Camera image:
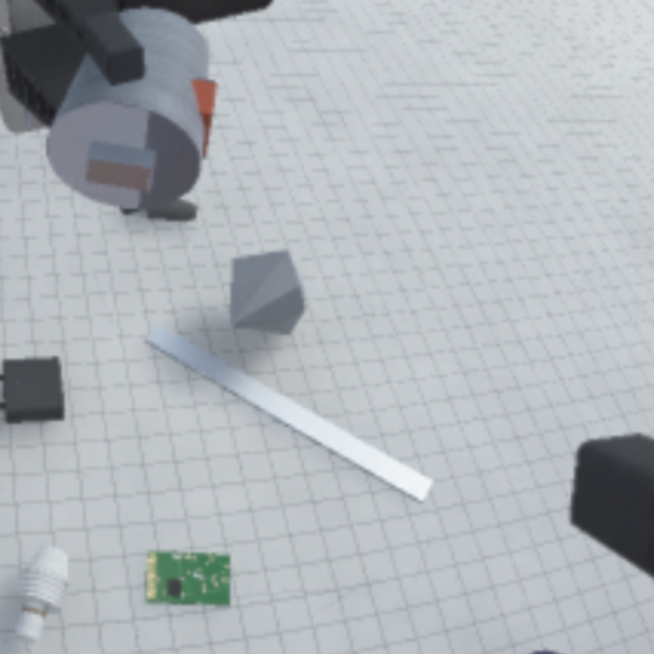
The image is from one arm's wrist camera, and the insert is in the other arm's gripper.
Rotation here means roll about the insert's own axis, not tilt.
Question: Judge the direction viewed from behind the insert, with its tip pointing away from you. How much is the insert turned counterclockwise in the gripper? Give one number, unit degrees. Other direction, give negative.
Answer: 8
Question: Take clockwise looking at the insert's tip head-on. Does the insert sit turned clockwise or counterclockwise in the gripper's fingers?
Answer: clockwise
